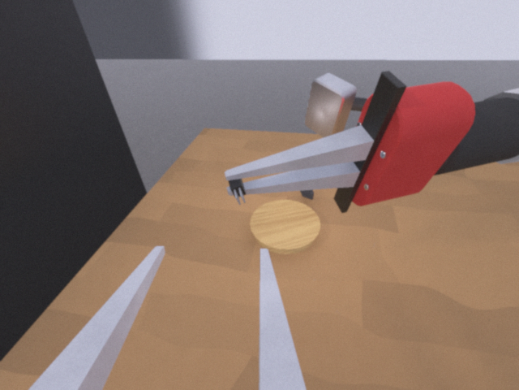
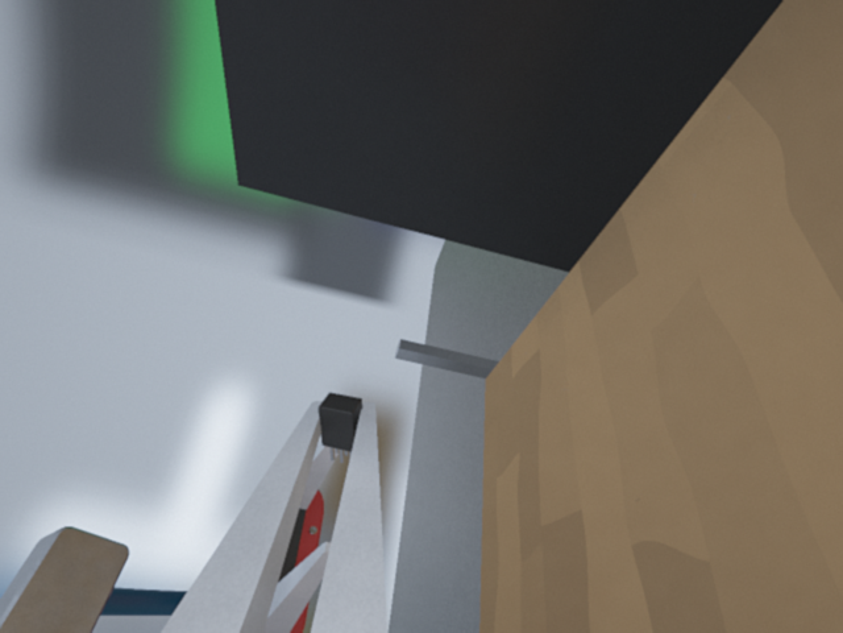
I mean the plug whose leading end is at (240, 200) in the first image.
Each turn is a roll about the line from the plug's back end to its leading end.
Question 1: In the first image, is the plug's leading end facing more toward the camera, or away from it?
Toward

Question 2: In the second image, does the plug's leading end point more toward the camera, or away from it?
Away

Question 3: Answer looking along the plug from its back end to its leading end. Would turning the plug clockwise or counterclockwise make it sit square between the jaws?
Counterclockwise

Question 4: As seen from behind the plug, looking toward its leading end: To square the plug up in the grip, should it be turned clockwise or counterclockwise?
Counterclockwise

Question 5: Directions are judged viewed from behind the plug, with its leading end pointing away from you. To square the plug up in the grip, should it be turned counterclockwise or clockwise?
Counterclockwise
